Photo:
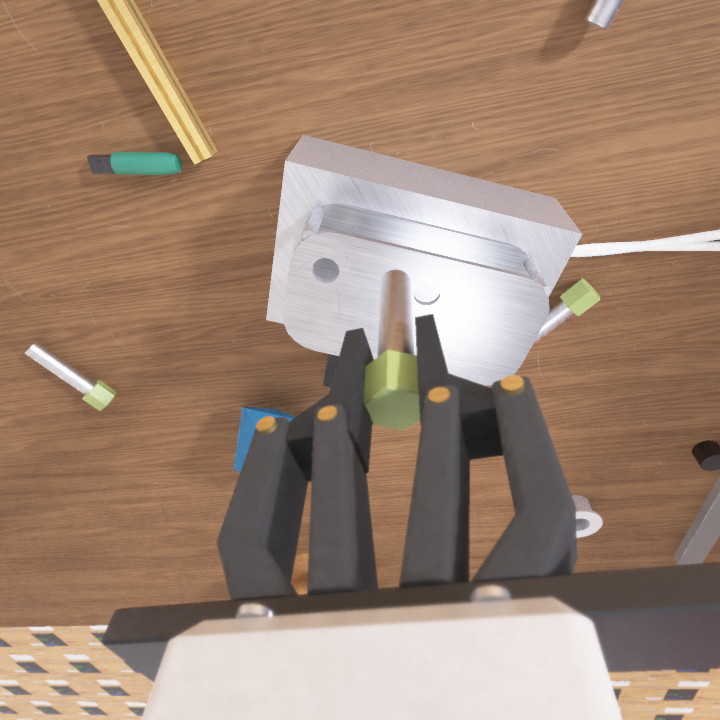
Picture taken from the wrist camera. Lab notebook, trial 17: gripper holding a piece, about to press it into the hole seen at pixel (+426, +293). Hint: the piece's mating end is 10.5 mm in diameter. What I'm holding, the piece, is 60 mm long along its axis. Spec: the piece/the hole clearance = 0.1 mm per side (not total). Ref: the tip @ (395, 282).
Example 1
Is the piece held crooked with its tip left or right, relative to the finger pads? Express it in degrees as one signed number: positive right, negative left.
0

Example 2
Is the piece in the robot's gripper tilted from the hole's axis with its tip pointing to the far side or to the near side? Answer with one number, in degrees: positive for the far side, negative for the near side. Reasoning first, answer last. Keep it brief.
Tip at (395, 282)
50 mm back along its center line: (395, 384)
If it were straight, that would be at (393, 374)
The difference has a component of 10.4 px to the far side
At about 2.92 px/mm, that's 10.4 / 2.92 = 3.6 mm
Its back end leans asin(3.6 / 50) = 4° that way, so its tip points to the near side
Answer: -4

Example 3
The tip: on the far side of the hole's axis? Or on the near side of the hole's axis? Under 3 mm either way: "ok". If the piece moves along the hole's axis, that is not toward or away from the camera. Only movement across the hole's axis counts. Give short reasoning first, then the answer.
Tip at (395, 282), hole at (426, 293)
Gap along the axis ≈ 22.6 mm
Pushed straight in, it lands at (395, 254)
Its miss has a component of 41.2 px to the near side
Scale that way ≈ 2.3 px/mm
Offset = 41.2 / 2.3 = 17.9 mm
Answer: near side

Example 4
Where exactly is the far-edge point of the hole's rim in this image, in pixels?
(427, 305)

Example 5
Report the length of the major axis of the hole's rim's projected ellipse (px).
27

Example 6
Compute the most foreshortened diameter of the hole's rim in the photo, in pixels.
23

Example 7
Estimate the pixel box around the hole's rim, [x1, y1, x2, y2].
[413, 282, 440, 305]

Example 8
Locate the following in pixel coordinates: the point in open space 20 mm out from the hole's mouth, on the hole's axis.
(429, 320)

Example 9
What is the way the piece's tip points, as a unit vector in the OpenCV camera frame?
[0.05, -0.66, 0.75]
